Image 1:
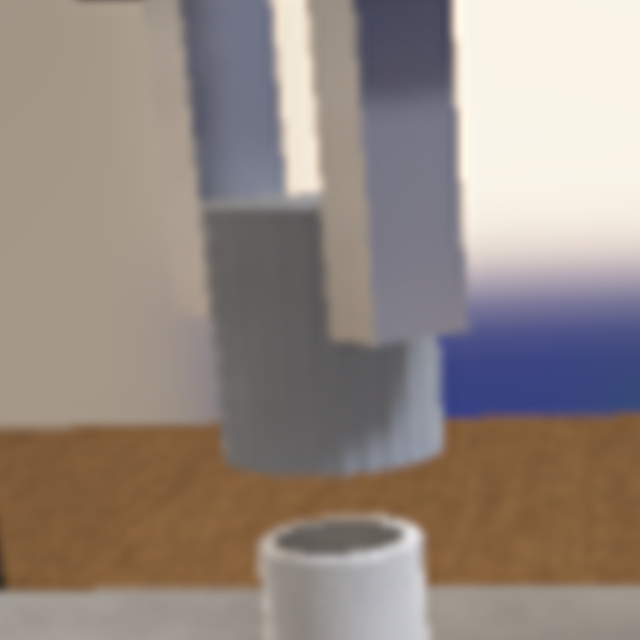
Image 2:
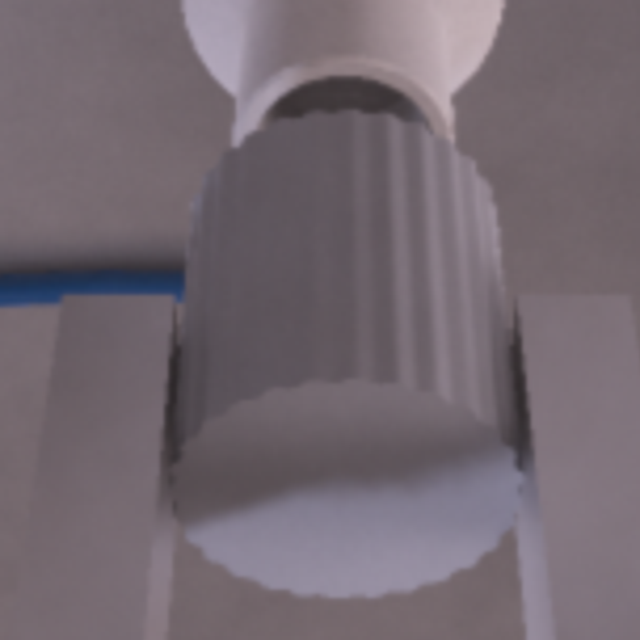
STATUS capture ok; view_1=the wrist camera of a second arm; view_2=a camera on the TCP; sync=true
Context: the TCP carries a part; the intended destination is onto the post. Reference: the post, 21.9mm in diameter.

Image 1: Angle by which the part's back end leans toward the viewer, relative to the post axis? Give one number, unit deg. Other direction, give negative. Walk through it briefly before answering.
If it were straight, the part would be seen about 78° from end-on
It's seen about 78° from end-on
Its back end leans 78 - 78 = 0°
Final answer: 0
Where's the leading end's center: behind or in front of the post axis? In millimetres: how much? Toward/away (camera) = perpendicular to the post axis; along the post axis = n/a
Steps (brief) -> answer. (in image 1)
Image 1: leading end at (334, 450), post at (340, 537)
Image 2: leading end at (343, 229), post at (343, 148)
Let g be the gap along the axis, d the offset away from image 1's camera, and s the offset to the right in image 1
s ≈ 0.1 mm
In image 1 it looks 11.4 mm out along the axis: 0.96 g + 0.26 d = 11.4
In image 2 it looks -0.1 mm across the axis (right is positive): 0.83 d - 0.55 s = -0.1
Solving: g = 11.9 mm, d = -0.1 mm
Final answer: in front, 0.1 mm
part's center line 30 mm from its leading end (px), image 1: (316, 215)
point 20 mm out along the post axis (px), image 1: (329, 389)
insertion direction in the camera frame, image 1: [0.04, 0.93, 0.37]
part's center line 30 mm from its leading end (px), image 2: (345, 478)
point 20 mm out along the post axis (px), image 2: (344, 290)
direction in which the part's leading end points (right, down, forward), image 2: [0.00, -0.73, 0.68]
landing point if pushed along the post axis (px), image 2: (342, 148)
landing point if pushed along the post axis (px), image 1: (340, 537)
